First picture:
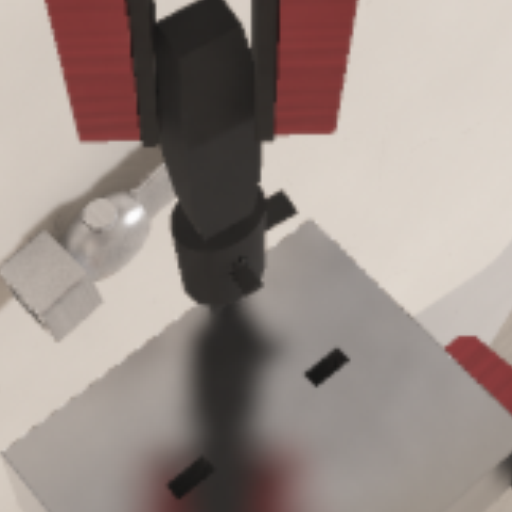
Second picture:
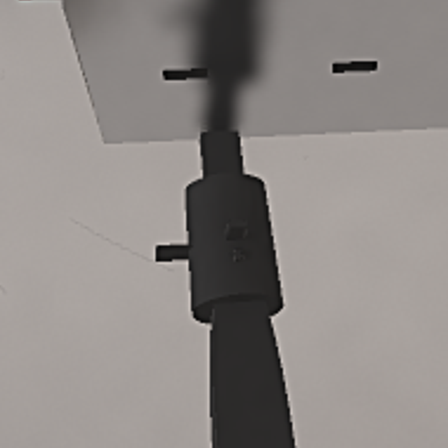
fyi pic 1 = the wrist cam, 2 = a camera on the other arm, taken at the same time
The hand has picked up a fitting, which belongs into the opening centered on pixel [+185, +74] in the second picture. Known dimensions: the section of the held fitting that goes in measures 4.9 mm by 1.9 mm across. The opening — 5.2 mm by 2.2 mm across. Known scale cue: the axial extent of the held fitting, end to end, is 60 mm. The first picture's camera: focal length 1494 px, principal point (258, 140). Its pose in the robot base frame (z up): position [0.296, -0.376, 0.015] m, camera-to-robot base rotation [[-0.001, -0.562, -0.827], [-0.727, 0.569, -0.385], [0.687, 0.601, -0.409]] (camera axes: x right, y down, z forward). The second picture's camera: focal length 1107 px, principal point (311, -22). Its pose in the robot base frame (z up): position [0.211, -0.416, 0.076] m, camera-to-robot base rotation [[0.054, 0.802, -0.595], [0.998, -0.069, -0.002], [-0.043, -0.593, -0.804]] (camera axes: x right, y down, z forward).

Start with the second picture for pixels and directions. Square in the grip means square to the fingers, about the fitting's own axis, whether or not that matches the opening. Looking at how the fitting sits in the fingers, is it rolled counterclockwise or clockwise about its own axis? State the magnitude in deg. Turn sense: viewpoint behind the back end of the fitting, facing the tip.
Counterclockwise, 29°

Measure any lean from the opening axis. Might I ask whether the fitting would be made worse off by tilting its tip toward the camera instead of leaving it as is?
No

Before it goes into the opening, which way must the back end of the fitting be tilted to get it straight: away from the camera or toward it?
The back end must be tilted 4° away from the camera.

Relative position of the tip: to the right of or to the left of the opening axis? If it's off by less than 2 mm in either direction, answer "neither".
Right

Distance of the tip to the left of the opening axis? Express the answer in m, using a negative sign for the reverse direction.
-0.0041

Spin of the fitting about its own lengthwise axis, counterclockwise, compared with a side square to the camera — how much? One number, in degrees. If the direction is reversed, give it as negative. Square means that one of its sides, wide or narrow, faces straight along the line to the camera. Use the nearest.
-8

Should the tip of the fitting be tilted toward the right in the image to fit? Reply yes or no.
yes

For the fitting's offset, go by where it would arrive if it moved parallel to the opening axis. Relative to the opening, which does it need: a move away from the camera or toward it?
toward

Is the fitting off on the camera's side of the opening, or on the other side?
the other side

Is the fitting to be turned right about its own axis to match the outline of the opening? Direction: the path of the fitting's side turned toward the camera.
No

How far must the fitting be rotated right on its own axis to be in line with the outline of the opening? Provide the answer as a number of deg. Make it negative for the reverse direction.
-9
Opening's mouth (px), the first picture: (326, 367)
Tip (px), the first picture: (226, 297)
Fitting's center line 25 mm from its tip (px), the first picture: (217, 206)
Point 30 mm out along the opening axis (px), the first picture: (341, 232)
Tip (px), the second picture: (219, 135)
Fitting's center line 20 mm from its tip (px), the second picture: (234, 280)
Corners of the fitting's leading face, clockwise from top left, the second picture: (200, 131), (239, 130), (237, 138), (199, 140)
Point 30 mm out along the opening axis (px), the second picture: (180, 327)
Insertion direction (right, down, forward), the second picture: [-0.05, -0.79, 0.61]
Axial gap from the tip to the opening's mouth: 0.0004 m
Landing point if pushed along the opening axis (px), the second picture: (219, 132)
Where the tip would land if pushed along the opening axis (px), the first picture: (226, 298)
